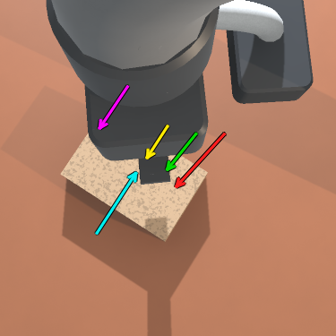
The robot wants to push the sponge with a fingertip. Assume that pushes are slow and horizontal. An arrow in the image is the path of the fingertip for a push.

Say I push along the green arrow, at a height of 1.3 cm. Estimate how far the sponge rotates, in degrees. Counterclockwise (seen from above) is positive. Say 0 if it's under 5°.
-15
